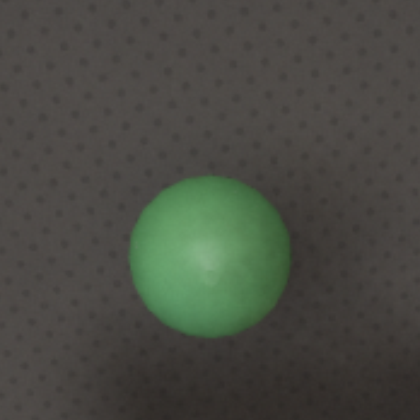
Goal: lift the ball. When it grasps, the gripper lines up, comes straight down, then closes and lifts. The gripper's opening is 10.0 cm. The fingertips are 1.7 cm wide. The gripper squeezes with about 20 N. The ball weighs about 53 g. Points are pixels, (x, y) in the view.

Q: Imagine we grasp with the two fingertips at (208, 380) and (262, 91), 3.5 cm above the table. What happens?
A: It's held firmly, and lifts cleanly.
